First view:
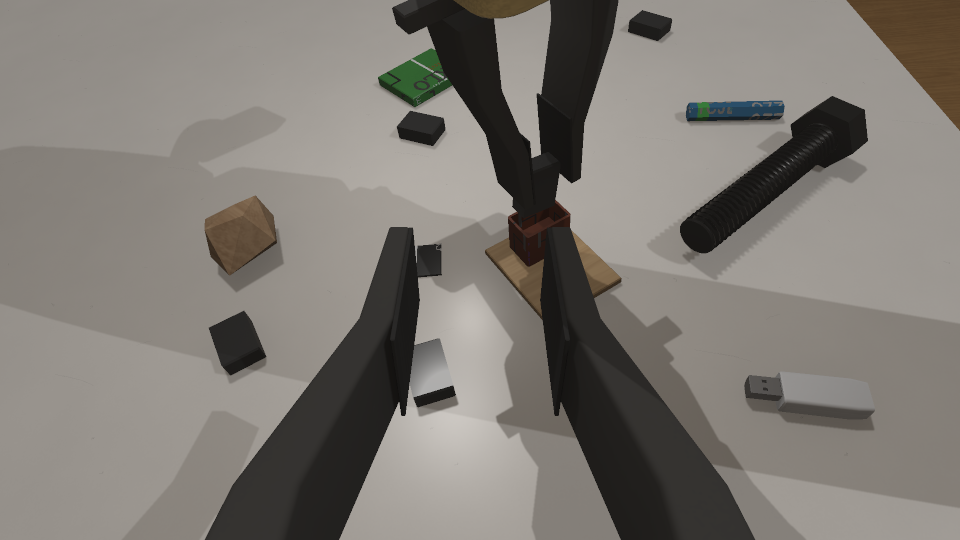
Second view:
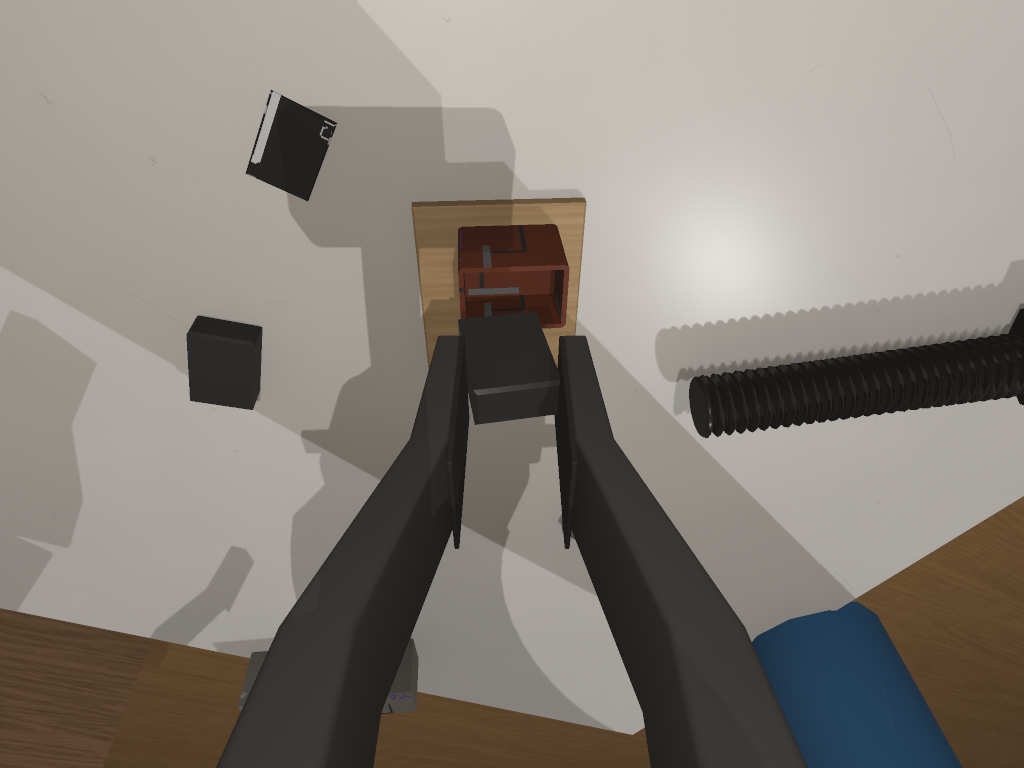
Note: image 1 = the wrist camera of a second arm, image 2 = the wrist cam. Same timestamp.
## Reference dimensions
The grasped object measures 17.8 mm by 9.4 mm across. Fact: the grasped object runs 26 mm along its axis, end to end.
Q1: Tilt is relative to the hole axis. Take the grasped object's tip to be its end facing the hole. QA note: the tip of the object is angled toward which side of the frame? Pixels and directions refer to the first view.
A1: Left

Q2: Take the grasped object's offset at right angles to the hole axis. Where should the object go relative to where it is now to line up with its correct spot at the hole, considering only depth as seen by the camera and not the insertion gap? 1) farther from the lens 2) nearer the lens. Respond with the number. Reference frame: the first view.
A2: 1

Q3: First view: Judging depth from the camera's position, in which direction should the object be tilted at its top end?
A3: Toward the camera's position

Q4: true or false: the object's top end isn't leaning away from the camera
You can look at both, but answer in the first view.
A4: false

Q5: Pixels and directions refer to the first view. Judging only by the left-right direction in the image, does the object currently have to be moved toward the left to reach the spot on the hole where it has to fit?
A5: No
